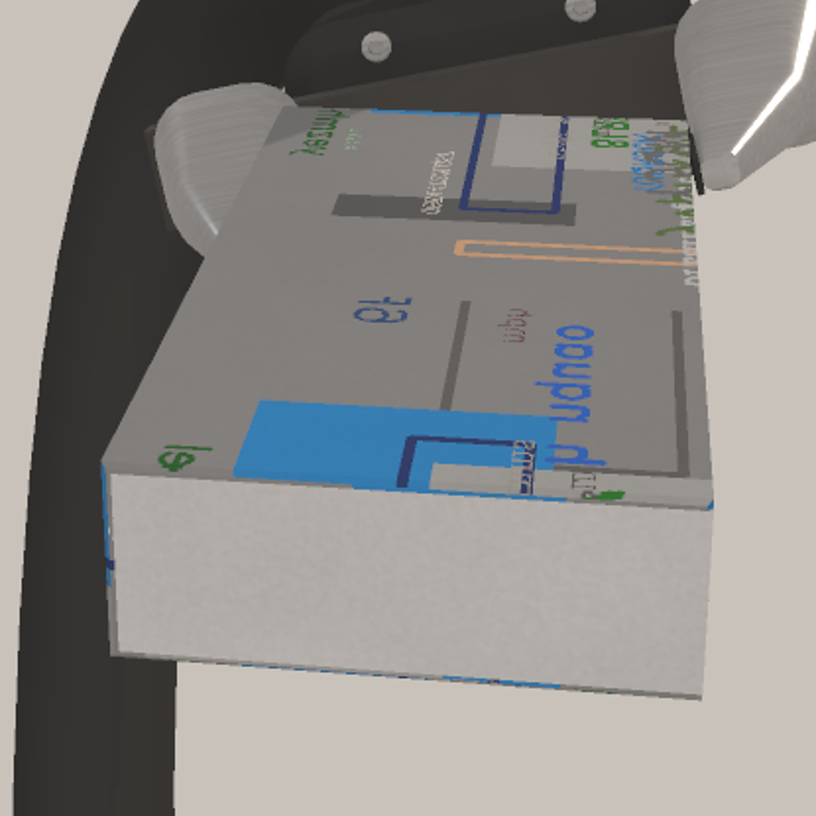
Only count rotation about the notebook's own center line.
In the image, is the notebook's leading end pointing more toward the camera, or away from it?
Toward

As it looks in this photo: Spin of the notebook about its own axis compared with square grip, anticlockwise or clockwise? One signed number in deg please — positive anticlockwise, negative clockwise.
-12.6
